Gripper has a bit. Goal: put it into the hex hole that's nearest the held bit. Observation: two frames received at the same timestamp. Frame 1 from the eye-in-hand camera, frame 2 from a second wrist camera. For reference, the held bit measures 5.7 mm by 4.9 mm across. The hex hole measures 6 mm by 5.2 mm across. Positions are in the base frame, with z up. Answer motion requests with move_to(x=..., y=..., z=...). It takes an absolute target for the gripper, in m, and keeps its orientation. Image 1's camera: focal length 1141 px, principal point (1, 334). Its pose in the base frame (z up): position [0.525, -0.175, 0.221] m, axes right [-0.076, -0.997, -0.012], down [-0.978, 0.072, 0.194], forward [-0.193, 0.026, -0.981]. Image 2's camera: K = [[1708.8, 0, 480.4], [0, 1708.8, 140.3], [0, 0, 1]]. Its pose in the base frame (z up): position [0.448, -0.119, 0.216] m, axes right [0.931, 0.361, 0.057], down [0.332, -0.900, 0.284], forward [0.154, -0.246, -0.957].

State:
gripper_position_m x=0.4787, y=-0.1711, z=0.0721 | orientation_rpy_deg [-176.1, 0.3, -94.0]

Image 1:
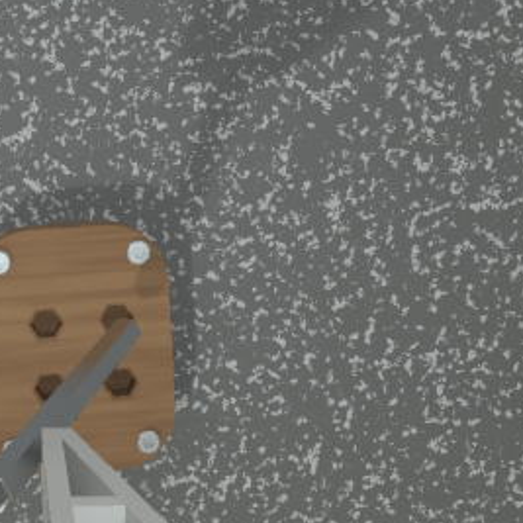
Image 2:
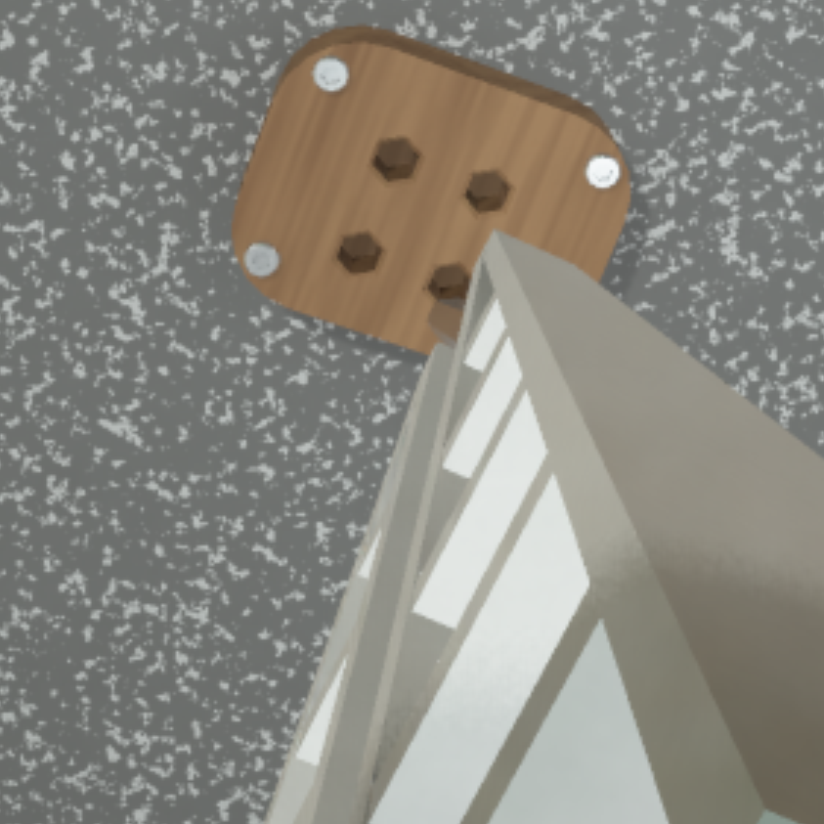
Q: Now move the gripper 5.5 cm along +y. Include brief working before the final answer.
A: Now at x=0.4787, y=-0.1711, z=0.0721
Move by x=0.0000, y=0.0550, z=0.0000
x: 0.4787 + 0.0000 = 0.4787
y: -0.1711 + 0.0550 = -0.1161
z: 0.0721 + 0.0000 = 0.0721
Final answer: move_to(x=0.4787, y=-0.1161, z=0.0721)
